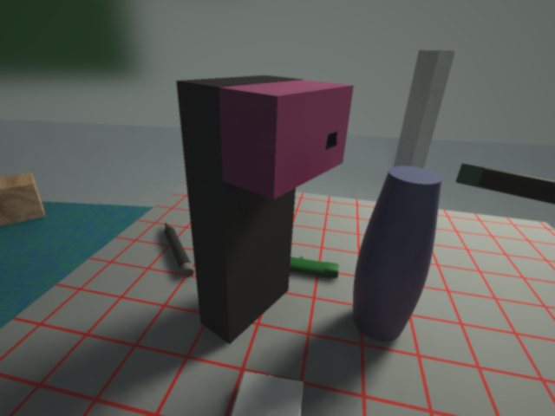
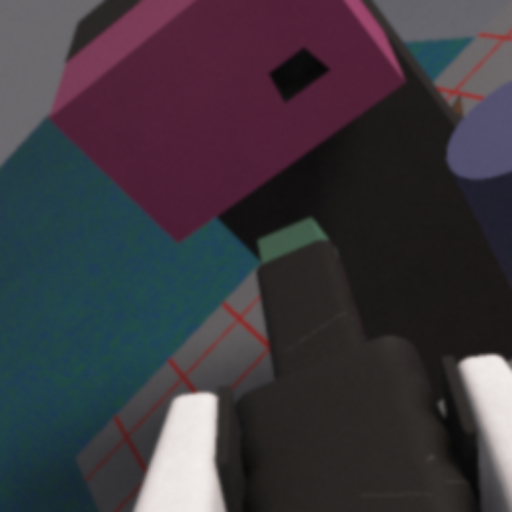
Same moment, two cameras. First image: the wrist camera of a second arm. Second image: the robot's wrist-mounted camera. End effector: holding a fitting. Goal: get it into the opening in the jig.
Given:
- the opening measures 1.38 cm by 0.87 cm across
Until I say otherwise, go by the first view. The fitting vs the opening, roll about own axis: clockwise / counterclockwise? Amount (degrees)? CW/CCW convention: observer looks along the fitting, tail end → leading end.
Clockwise, 15°
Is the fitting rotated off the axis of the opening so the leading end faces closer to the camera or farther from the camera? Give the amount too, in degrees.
Closer, 3°
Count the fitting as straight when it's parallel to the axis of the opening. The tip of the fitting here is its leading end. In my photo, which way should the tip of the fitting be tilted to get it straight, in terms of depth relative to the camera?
Away from the camera
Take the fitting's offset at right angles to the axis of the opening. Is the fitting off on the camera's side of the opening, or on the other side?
the camera's side
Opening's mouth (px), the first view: (331, 140)
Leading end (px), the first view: (459, 172)
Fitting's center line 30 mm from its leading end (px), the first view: (543, 189)
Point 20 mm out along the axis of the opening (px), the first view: (365, 147)
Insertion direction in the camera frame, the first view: [-0.80, -0.30, 0.52]
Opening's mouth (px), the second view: (296, 73)
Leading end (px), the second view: (293, 245)
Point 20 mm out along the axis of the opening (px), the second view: (304, 109)
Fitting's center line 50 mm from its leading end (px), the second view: (340, 437)
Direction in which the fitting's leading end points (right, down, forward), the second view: [-0.13, -0.52, 0.84]
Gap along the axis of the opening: 67.1 mm
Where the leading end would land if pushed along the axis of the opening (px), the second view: (271, 91)
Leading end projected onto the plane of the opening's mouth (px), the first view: (325, 142)
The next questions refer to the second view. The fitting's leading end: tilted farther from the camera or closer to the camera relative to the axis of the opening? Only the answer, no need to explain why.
Farther
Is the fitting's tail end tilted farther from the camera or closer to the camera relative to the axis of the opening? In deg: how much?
Closer, 2°
